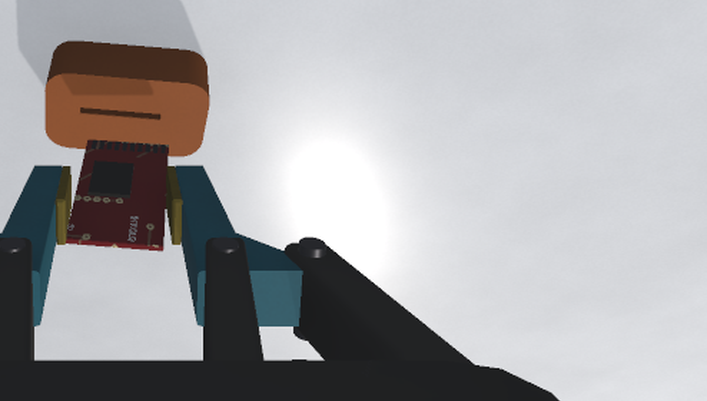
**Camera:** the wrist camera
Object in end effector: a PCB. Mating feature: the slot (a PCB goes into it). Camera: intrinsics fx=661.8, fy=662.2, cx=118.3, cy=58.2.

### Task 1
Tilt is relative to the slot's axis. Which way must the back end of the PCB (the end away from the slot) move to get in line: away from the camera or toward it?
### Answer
Away from the camera
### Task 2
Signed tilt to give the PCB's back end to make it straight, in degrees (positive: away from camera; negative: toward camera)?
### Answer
+8°
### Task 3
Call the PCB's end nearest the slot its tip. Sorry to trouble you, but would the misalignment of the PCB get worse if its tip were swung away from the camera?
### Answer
Yes
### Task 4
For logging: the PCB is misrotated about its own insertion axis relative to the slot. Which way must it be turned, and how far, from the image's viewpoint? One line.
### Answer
clockwise 3 degrees
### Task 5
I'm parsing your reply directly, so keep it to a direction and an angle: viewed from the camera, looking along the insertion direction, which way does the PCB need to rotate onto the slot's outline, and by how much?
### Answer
clockwise 3°
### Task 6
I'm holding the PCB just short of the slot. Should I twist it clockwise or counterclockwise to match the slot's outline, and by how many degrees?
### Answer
Clockwise, 3 degrees.
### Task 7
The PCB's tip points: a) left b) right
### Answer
b
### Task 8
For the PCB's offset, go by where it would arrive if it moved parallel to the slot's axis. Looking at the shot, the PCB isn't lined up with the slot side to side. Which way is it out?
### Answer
Right
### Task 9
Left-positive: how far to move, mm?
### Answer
3 mm
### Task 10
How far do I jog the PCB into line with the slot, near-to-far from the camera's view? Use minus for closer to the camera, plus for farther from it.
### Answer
-3 mm
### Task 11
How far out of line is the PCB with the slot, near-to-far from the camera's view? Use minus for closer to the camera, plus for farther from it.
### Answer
+3 mm
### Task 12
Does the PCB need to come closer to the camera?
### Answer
Yes.
